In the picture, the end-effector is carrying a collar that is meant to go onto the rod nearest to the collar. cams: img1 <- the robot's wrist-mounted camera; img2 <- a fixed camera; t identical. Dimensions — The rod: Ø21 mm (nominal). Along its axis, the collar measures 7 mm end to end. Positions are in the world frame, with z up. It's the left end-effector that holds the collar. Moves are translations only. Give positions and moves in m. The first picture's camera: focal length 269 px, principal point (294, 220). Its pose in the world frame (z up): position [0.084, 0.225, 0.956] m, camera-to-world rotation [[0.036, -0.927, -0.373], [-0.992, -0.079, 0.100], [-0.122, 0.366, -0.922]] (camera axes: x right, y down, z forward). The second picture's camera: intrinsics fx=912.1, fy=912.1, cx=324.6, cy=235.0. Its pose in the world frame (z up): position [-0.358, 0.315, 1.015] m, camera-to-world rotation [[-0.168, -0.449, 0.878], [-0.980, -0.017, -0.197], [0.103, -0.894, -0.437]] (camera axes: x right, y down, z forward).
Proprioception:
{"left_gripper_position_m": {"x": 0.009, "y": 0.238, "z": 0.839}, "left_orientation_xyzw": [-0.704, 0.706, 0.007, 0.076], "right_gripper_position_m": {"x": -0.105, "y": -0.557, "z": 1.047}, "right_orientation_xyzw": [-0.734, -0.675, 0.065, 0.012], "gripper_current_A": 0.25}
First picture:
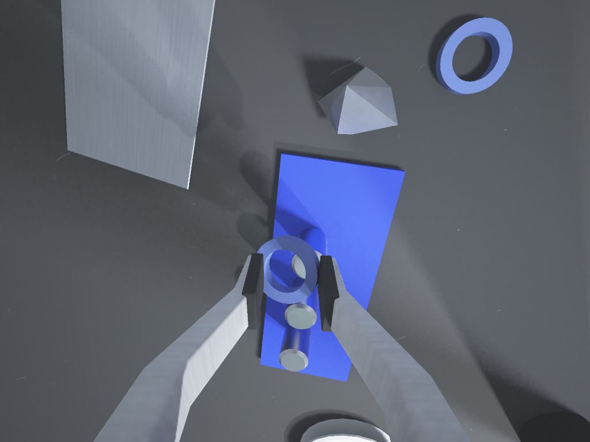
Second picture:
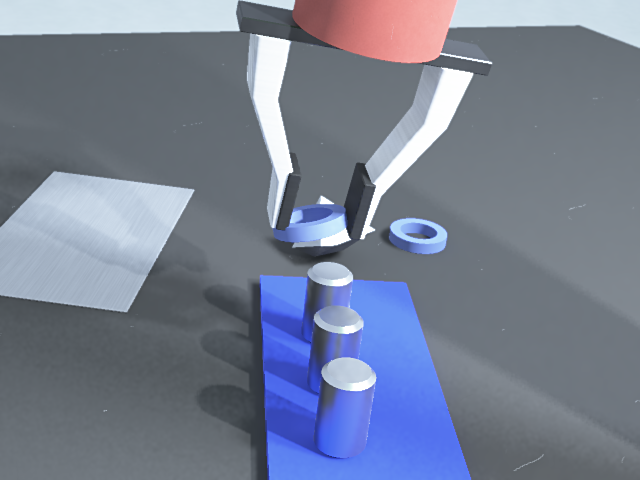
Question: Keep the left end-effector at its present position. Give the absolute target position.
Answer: {"x": 0.009, "y": 0.238, "z": 0.839}
